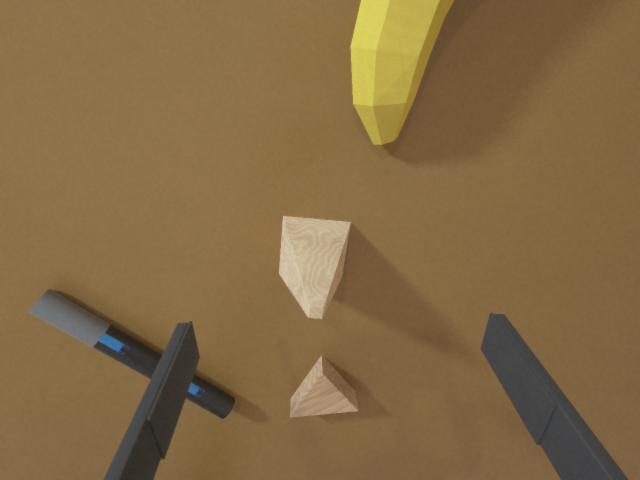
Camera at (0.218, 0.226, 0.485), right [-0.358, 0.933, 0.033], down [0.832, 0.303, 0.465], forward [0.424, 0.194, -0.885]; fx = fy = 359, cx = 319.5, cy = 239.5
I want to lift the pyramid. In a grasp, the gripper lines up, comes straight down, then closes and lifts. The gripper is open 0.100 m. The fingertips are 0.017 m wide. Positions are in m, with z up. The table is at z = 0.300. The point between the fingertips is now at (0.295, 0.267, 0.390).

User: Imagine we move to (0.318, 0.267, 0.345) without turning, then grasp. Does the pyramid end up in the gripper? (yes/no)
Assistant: yes

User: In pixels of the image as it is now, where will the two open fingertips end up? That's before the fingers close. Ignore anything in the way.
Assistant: (210, 305) and (418, 300)

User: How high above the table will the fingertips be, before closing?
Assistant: 0.045 m

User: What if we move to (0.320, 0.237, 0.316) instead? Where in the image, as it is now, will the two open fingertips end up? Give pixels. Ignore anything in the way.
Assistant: (167, 259) and (352, 255)

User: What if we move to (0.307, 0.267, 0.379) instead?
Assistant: (197, 341) and (455, 333)

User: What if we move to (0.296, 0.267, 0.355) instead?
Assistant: (218, 282) and (448, 276)

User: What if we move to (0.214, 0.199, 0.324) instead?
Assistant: (108, 10) and (376, 8)
